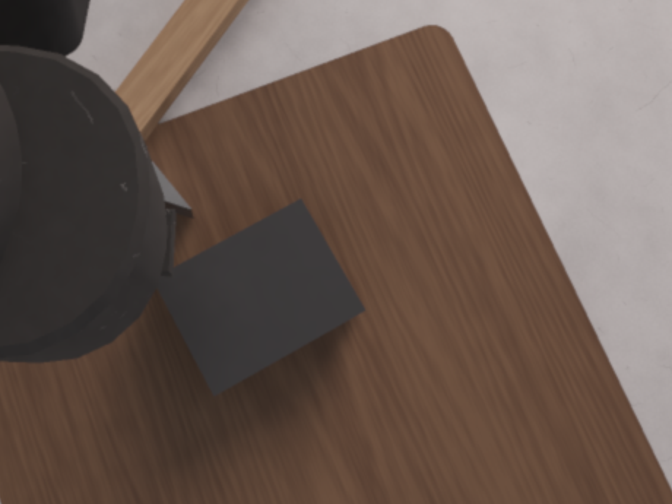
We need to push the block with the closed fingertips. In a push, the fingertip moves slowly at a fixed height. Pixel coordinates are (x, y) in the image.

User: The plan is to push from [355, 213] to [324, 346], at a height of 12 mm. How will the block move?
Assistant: It slides, and turns clockwise by about 35° (seen from above).
